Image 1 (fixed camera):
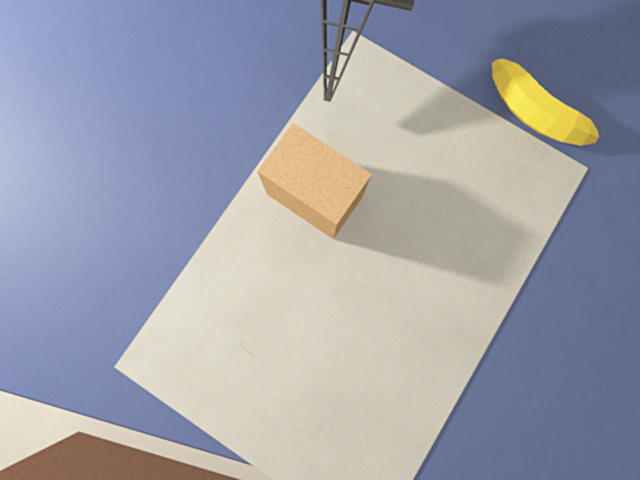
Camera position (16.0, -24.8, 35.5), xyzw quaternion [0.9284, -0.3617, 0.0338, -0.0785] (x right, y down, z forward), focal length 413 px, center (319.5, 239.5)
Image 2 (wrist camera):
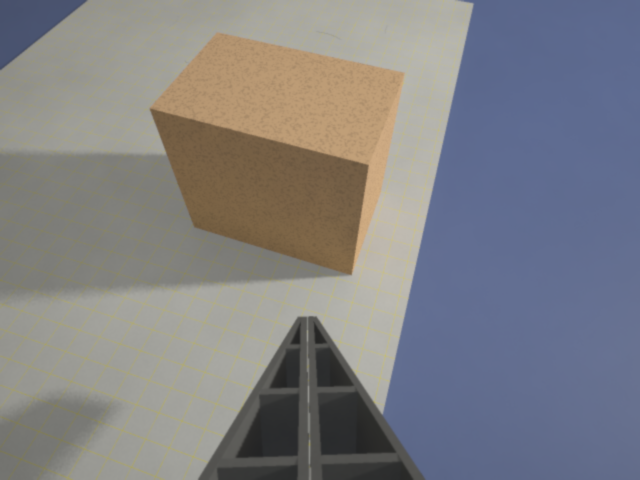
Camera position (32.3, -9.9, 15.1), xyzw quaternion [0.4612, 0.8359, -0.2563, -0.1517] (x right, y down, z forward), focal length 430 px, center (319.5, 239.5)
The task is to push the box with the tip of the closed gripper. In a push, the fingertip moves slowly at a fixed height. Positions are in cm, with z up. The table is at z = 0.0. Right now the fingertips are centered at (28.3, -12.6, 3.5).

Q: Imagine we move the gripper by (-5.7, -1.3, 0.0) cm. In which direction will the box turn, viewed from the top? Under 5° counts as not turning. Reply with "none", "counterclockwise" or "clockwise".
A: counterclockwise

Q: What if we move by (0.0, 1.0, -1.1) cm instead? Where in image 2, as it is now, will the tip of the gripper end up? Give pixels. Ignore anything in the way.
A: (335, 363)

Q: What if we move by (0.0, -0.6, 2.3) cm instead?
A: (284, 281)
